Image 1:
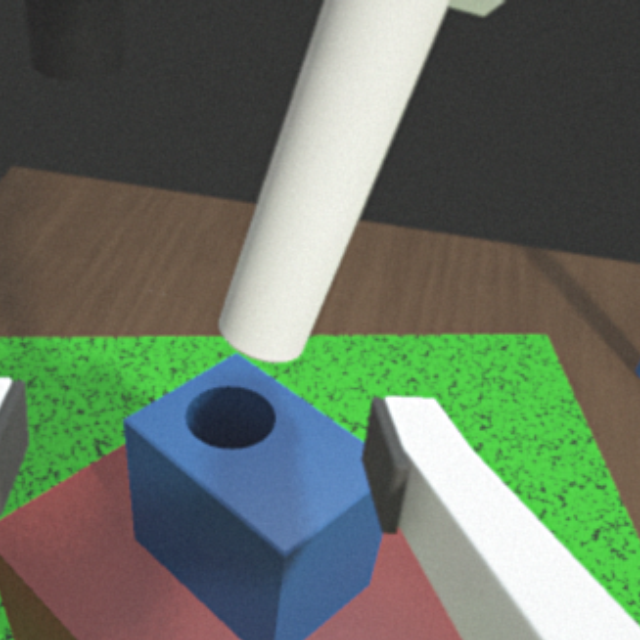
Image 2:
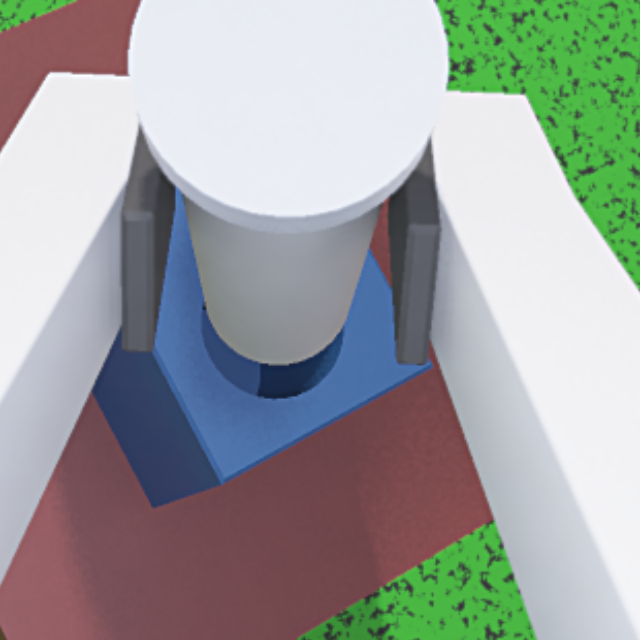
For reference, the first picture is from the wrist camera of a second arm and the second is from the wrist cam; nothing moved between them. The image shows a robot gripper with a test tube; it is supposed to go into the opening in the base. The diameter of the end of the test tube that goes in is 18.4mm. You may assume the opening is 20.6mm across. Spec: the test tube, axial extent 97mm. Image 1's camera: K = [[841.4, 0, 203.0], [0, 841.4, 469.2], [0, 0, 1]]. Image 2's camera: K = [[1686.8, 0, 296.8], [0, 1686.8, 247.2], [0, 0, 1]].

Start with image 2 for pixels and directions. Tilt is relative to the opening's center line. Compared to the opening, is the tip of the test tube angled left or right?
Right.
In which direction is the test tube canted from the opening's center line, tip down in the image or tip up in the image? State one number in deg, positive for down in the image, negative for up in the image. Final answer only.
-2
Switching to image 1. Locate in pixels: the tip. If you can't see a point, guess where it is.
(259, 338)
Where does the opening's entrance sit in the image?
(230, 416)
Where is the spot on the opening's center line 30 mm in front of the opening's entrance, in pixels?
(234, 308)
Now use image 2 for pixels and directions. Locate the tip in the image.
(277, 292)
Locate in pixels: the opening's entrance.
(273, 325)
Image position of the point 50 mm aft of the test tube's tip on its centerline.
(281, 206)
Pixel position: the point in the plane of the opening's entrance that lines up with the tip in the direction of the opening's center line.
(233, 323)
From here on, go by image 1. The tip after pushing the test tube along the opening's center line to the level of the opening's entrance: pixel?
(254, 413)
